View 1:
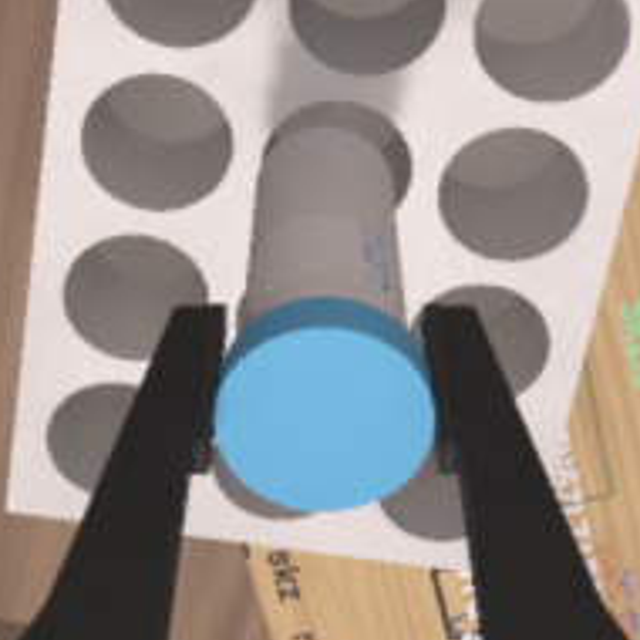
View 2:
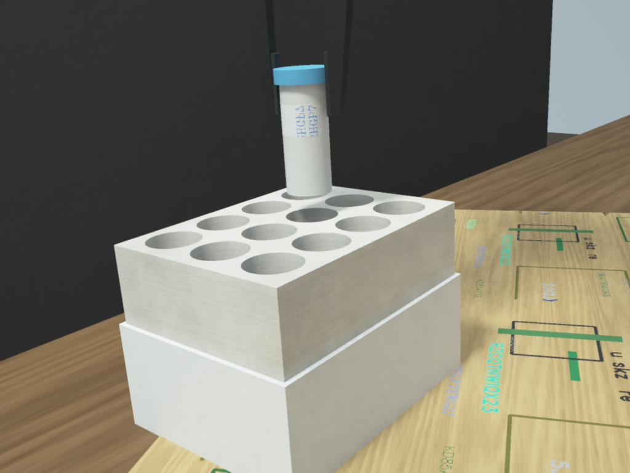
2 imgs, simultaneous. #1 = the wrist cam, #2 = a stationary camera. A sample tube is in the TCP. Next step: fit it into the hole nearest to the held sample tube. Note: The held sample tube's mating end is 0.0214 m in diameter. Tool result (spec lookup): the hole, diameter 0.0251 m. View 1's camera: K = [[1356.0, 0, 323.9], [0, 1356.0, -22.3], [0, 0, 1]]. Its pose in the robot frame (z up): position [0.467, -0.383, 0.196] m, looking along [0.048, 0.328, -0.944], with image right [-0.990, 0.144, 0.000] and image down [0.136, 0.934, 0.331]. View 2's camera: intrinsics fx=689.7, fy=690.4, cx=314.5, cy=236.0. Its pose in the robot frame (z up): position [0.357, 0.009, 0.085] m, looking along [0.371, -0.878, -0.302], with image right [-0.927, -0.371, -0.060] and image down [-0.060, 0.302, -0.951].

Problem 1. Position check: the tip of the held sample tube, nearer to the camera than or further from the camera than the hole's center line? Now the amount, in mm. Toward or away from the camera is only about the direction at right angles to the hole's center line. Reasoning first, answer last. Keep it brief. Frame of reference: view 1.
View 1: leading end at [324, 185], hole at [336, 169]
View 2: leading end at [309, 192], hole at [311, 215]
Let g be the gap along the axis, d the offset away from view 1's camera, and s the offset to the right in view 1
s ≈ -1.9 mm
In view 1 it looks 2.4 mm out along the axis: 0.46 g + 0.89 d + 0.01 s = 2.4
In view 2 it looks 10.5 mm out along the axis: 0.96 g - 0.23 d - 0.14 s = 10.5
Solving: g = 10.1 mm, d = -2.5 mm
Answer: 2.5 mm nearer
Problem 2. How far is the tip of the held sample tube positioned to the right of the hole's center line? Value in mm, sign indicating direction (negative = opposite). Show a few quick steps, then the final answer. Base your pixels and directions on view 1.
Leading end at [324, 185], hole at [336, 169]
Gap along the axis ≈ 10.1 mm
Pushed straight in, it lands at [324, 156]
Its miss has a component of 11.9 px to the left
Scale that way ≈ 6.1 px/mm
Offset = 11.9 / 6.1 = 2.0 mm
Answer: -2.0
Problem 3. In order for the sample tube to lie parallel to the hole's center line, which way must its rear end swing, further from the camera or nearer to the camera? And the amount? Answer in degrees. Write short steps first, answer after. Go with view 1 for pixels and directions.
Leading end at [324, 185]
50 mm back along its center line: [324, 380]
If it were straight, that would be at [324, 380]
The difference has a component of 0.0 px further from the camera
At about 6.93 px/mm, that's 0.0 / 6.93 = 0.0 mm
Its rear end leans asin(0.0 / 50) = 0° that way
Answer: 0 degrees
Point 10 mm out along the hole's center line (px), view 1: [336, 199]
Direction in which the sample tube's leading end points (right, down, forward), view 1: [0.00, -0.33, 0.94]
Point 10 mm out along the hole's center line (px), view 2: [310, 194]
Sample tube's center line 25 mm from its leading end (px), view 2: [306, 140]
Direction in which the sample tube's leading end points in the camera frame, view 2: [0.06, 0.95, 0.30]
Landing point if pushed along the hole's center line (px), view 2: [310, 213]
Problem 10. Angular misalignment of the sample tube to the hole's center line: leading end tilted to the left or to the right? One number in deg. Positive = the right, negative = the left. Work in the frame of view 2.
0
